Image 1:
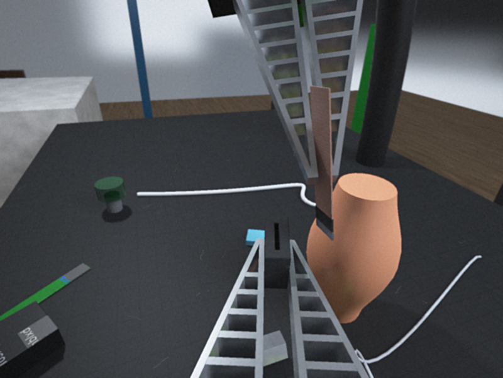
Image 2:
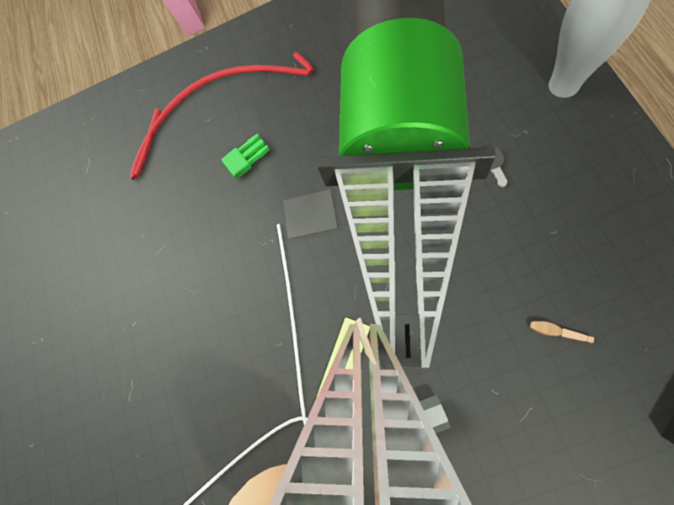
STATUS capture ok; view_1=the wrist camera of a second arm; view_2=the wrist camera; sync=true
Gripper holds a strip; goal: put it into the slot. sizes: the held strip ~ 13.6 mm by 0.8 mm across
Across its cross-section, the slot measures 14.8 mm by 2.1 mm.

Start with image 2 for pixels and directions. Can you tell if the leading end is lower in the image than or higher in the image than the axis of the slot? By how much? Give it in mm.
Higher, 1 mm

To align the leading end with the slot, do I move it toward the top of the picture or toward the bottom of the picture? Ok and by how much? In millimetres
Down, 1 mm
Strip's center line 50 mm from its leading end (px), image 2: x=365, y=340
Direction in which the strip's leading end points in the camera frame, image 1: [0.13, 0.90, 0.42]
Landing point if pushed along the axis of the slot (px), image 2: x=361, y=339
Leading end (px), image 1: x=324, y=232

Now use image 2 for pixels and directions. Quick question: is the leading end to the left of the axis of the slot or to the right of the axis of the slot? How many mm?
Left, 20 mm

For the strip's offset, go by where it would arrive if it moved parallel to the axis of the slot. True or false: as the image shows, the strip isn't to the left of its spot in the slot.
False

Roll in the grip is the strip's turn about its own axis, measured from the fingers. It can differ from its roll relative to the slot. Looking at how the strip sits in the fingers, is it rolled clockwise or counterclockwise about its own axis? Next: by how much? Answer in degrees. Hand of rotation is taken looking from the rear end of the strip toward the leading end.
Counterclockwise, 20.2 deg
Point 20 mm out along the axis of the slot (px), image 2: x=408, y=326
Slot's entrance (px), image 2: x=407, y=340
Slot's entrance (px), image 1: x=277, y=235

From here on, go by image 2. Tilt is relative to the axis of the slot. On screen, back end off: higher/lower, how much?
Lower, 16.0°

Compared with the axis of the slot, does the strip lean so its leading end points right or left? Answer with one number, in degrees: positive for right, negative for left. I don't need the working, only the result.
-6.9

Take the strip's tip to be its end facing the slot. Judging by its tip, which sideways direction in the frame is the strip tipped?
Left

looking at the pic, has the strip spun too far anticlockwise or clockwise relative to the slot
anticlockwise

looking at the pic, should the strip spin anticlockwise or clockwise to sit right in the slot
clockwise
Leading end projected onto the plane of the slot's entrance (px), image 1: x=323, y=237
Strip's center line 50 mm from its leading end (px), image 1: x=320, y=114
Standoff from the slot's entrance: 3 mm
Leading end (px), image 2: x=360, y=337
